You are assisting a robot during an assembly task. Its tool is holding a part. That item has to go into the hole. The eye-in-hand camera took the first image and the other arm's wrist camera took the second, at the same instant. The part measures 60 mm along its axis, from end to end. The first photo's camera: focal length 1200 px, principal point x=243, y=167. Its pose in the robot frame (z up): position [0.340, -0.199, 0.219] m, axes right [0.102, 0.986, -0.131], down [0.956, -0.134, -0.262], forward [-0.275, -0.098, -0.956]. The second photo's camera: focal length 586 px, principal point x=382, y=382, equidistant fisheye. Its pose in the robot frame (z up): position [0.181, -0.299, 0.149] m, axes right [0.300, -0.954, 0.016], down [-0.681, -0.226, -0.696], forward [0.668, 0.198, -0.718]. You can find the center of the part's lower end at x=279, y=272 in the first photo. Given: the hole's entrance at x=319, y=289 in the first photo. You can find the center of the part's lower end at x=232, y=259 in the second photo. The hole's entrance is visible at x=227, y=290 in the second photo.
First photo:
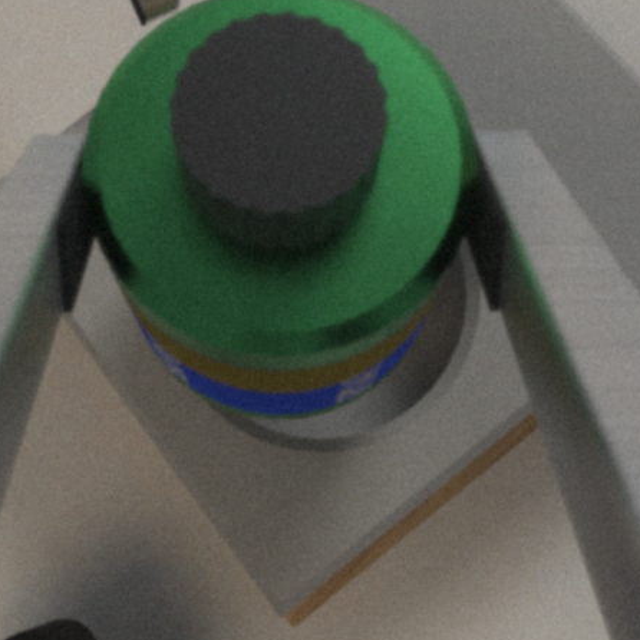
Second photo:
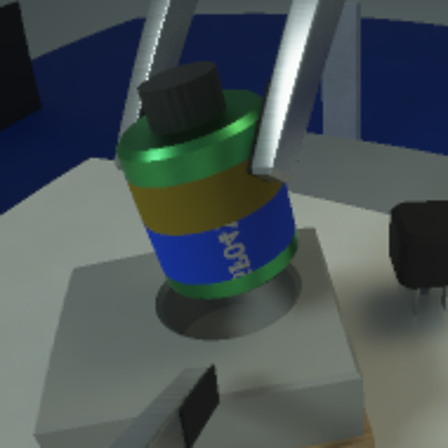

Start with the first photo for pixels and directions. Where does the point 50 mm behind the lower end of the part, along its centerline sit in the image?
x=278, y=146
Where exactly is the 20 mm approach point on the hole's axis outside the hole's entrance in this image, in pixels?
x=309, y=265
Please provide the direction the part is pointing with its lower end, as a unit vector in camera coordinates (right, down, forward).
[0.03, 0.34, 0.94]
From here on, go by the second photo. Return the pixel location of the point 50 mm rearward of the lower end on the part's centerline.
x=185, y=108
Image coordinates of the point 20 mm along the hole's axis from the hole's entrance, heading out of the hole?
x=218, y=237
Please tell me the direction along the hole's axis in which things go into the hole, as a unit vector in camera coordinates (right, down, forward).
[-0.02, 0.70, 0.72]
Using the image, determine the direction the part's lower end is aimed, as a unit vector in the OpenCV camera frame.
[0.11, 0.67, 0.74]
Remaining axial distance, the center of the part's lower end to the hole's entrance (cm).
1.35 cm
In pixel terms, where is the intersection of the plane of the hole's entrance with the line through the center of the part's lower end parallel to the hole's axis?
x=238, y=294
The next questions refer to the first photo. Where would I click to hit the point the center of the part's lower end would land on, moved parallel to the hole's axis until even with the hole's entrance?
x=288, y=288
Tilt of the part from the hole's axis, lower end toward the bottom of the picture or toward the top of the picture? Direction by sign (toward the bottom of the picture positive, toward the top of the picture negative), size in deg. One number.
5
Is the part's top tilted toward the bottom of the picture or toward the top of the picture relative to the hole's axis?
up
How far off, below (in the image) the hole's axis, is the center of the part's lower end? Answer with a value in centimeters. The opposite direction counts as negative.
-0.03
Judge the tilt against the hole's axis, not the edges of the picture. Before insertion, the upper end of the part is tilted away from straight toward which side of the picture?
Right
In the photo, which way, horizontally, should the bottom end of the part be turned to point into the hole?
Right
